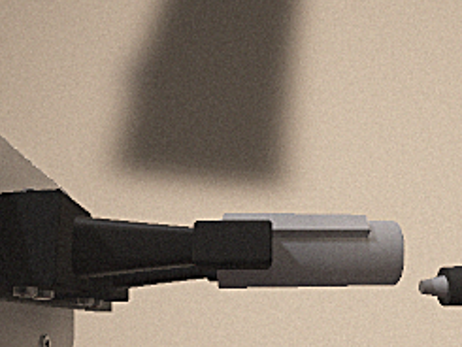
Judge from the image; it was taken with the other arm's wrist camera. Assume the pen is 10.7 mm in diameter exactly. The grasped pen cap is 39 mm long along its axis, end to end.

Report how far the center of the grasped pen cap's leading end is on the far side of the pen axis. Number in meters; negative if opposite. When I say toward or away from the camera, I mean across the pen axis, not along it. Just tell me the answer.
-0.003

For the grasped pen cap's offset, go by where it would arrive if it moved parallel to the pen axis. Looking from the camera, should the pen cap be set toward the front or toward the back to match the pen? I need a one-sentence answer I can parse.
It should be set toward the back.

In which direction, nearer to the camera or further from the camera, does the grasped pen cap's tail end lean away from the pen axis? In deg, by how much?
0 degrees

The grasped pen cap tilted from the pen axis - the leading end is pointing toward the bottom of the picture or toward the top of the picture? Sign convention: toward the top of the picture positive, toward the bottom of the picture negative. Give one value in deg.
0

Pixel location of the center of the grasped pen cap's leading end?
(394, 253)

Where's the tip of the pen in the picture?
(421, 287)

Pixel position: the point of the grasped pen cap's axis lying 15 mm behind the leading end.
(329, 253)

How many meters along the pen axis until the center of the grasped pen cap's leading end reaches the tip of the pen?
0.008 m
